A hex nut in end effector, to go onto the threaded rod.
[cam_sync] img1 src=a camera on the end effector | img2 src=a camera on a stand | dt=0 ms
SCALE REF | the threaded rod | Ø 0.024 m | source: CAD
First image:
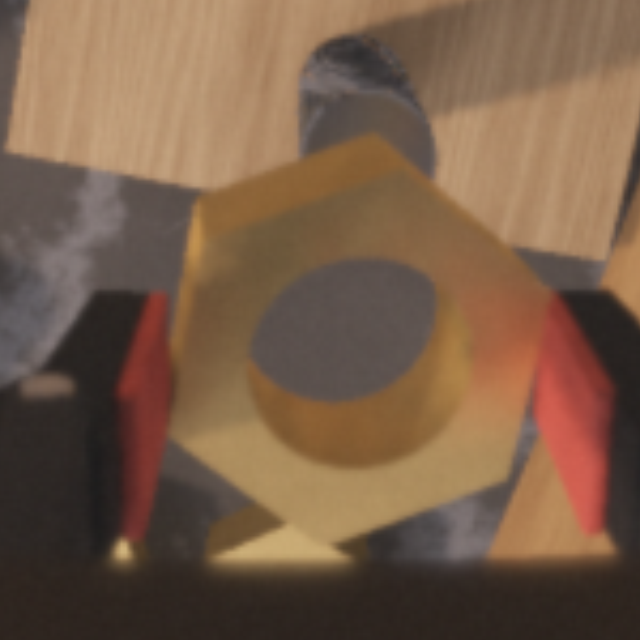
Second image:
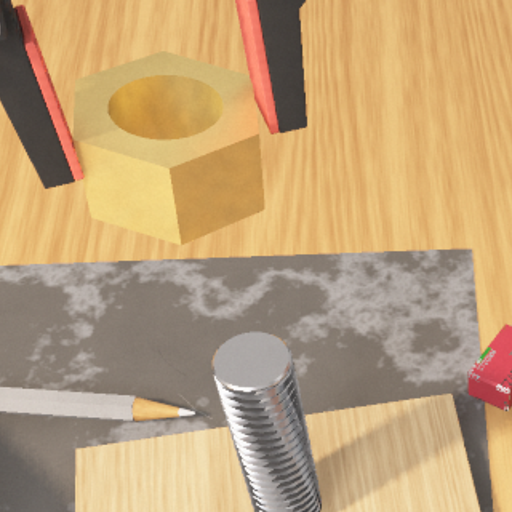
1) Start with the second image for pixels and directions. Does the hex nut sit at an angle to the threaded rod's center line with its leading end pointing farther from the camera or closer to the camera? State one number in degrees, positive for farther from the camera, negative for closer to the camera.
-1
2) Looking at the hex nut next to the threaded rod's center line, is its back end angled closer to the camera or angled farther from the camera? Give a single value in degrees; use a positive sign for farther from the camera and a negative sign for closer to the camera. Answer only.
1
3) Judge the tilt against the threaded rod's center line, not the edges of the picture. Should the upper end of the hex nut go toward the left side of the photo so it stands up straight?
Yes
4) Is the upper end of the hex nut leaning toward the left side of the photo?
No
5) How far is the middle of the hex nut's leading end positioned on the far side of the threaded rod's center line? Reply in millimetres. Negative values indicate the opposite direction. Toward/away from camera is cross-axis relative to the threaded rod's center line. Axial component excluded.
-4.9
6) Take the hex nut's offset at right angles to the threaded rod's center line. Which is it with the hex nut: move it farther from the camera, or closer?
Move it farther from the camera, 4.9 mm.
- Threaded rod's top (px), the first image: [368, 157]
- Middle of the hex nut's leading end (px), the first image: [337, 308]
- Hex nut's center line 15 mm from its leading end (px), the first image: [354, 349]
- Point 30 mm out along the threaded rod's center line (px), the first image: [378, 200]
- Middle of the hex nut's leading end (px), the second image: [178, 184]
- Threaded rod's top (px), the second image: [251, 359]
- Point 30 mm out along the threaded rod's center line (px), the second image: [232, 282]
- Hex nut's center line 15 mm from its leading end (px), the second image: [169, 128]
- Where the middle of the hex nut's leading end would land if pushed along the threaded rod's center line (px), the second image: [231, 376]
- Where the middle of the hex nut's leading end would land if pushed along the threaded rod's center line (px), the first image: [326, 183]
